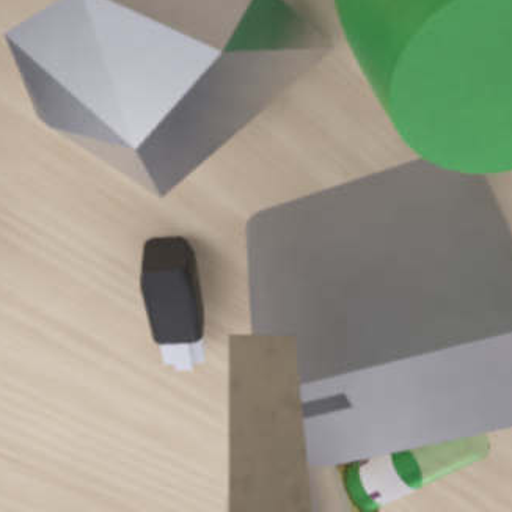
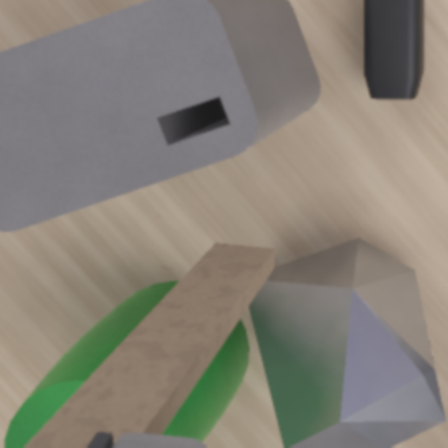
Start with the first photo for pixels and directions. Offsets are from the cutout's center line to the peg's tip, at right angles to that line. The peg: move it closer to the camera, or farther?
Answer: Farther
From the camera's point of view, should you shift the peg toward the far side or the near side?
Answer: The far side
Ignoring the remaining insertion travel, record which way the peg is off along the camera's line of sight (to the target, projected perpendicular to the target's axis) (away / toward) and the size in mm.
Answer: Toward, 26.6 mm
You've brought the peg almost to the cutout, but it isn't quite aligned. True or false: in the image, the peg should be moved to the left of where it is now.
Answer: False
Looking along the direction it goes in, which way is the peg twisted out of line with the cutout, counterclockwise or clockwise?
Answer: It's twisted 25° clockwise out of line.
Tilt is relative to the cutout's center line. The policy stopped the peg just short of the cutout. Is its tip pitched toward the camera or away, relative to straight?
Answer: Its tip is pitched away from the camera.
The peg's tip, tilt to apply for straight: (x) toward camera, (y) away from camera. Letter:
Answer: x
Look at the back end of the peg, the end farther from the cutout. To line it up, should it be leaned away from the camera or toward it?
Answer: Away
